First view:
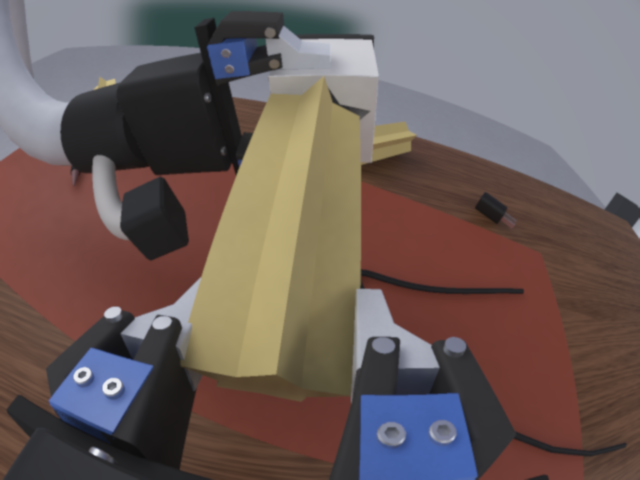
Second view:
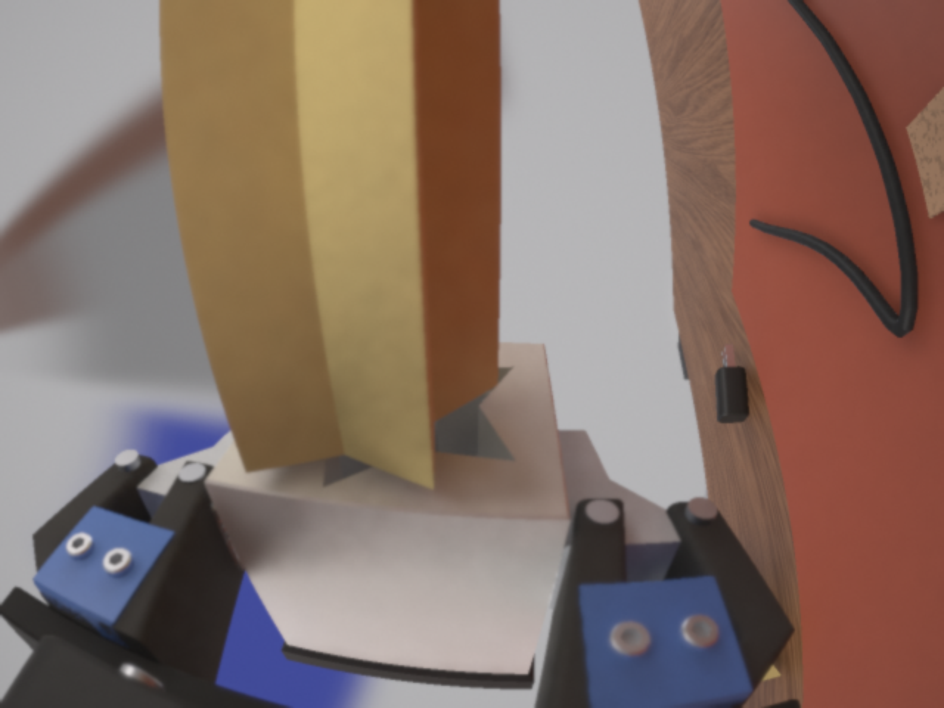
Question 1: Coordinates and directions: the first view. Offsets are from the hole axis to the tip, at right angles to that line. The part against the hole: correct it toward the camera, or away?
away

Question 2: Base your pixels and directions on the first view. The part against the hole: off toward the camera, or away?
toward the camera

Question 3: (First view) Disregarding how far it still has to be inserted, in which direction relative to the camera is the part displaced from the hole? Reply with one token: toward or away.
toward

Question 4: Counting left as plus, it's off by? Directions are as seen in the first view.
6 mm

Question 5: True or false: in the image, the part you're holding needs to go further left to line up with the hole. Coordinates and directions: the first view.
False

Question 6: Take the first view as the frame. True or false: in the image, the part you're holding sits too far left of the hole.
True

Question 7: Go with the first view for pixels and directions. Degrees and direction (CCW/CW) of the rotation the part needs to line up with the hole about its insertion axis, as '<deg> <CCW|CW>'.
17 CCW
